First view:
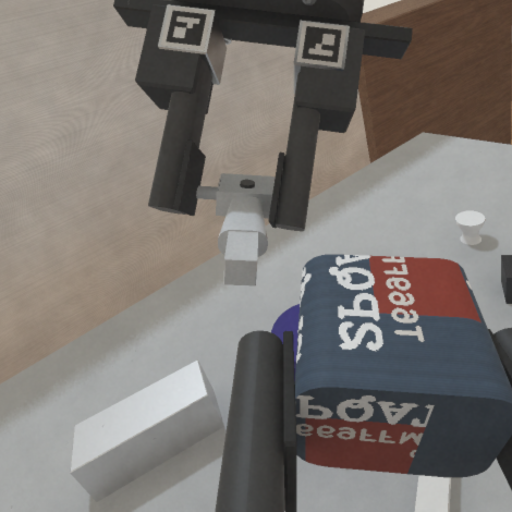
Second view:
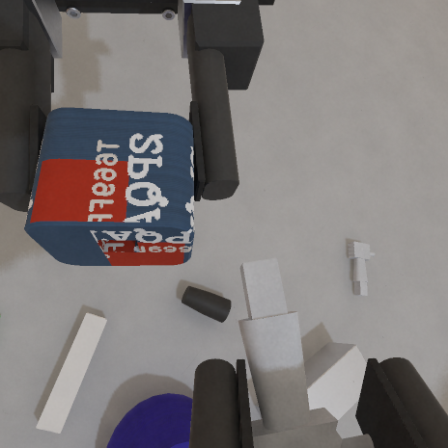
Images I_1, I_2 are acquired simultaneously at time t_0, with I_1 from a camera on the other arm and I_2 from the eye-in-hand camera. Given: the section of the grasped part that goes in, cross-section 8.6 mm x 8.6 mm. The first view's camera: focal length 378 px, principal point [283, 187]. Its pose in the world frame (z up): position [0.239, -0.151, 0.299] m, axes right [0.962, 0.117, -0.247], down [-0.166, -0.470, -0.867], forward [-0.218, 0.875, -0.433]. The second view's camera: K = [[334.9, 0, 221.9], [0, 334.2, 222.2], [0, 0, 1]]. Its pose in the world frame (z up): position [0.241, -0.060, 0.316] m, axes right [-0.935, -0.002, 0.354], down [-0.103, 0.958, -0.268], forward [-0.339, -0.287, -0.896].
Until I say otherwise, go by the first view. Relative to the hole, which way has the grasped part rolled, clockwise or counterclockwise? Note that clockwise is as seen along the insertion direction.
counterclockwise

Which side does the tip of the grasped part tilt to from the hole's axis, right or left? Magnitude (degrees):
right, 8°

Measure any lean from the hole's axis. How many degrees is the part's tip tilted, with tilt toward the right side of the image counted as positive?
8°

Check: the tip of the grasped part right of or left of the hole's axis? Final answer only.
left

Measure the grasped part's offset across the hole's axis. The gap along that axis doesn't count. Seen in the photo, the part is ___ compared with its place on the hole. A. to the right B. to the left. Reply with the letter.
B

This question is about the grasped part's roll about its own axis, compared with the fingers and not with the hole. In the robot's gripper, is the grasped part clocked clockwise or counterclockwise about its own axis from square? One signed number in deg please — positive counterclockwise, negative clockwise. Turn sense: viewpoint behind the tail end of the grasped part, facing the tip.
-1

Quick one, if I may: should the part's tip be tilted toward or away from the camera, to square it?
Away

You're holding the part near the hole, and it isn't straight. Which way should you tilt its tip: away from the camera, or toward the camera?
away
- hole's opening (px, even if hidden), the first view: [376, 294]
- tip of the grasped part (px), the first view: [240, 273]
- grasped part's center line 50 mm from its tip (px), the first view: [247, 190]
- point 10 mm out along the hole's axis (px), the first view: [371, 264]
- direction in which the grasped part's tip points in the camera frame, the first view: [0.05, 0.43, -0.90]
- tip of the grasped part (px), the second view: [257, 262]
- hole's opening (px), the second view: [119, 246]
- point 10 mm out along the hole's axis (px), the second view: [116, 285]
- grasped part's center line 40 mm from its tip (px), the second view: [288, 432]
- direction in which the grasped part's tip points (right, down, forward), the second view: [-0.16, -0.96, 0.22]
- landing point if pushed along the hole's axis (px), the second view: [256, 246]
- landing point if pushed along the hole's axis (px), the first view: [237, 285]

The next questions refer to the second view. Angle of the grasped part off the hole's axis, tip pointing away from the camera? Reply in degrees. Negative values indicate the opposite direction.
-9
